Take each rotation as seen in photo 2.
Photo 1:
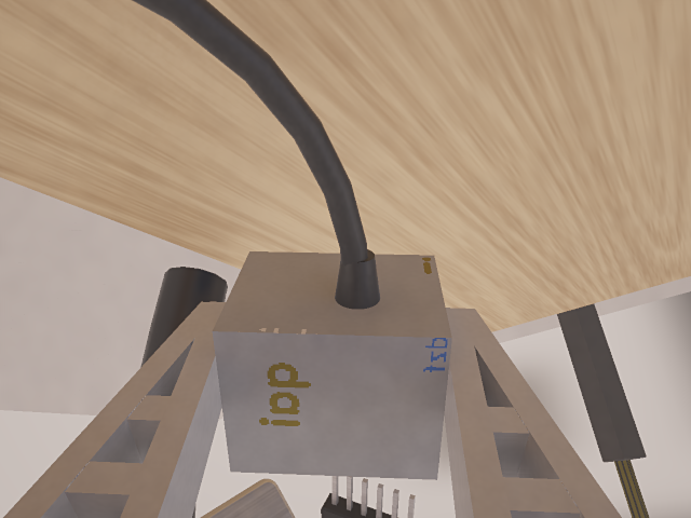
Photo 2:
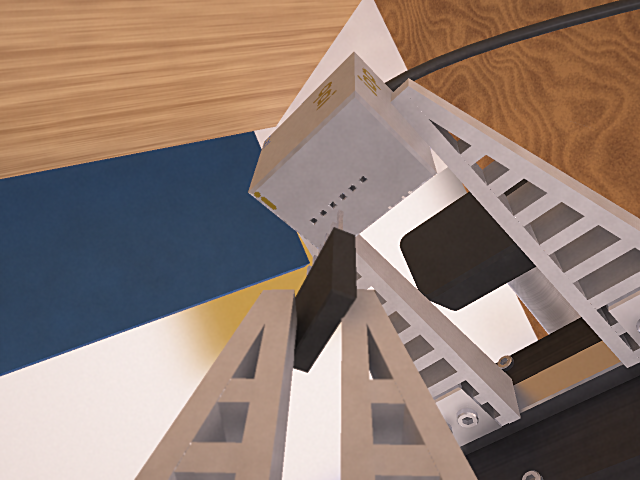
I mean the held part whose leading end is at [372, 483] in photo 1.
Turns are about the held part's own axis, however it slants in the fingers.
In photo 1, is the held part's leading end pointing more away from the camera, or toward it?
Toward
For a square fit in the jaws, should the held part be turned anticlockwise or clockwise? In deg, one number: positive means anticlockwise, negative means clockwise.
26
